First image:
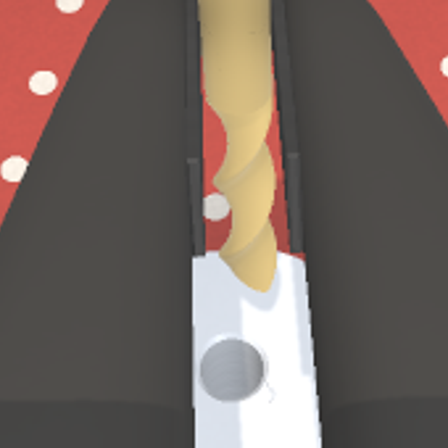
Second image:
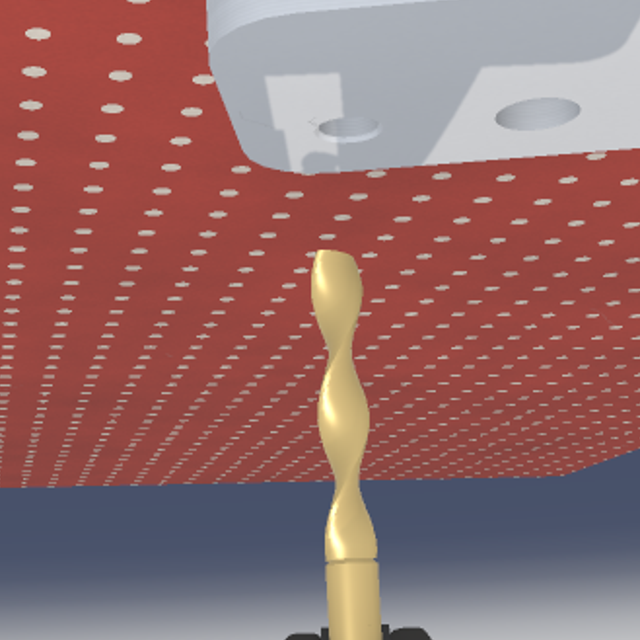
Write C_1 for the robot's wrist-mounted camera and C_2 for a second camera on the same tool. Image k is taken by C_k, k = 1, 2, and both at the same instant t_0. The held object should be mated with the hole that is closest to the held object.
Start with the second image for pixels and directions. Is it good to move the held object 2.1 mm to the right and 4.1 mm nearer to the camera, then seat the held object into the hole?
Yes. It's already straight, so go ahead.
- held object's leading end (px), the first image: [248, 271]
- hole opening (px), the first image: [231, 367]
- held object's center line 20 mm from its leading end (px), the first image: [242, 164]
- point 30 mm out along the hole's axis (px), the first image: [220, 219]
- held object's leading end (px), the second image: [334, 255]
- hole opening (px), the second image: [348, 130]
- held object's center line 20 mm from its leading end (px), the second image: [345, 443]
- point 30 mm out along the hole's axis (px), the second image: [364, 418]
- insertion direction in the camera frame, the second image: [-0.05, -0.99, 0.09]
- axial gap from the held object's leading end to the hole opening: 11.9 mm
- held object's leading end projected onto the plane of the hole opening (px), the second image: [328, 145]
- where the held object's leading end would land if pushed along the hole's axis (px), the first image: [251, 326]
